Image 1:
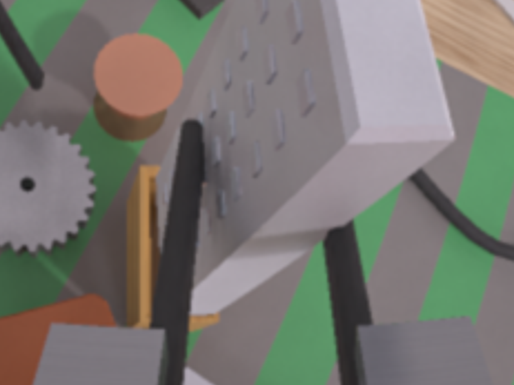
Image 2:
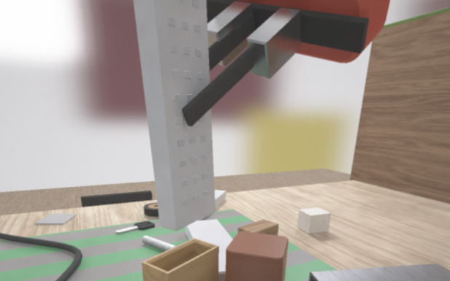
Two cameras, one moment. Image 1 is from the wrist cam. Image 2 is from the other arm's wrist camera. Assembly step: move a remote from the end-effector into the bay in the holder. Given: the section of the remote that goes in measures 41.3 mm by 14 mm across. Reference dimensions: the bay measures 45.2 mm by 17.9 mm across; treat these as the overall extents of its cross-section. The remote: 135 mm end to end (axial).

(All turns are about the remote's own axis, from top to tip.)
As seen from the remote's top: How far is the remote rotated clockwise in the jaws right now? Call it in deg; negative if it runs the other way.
-5

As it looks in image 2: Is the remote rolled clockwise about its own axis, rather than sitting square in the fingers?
No

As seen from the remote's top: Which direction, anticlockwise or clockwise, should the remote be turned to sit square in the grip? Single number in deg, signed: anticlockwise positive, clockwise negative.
-5
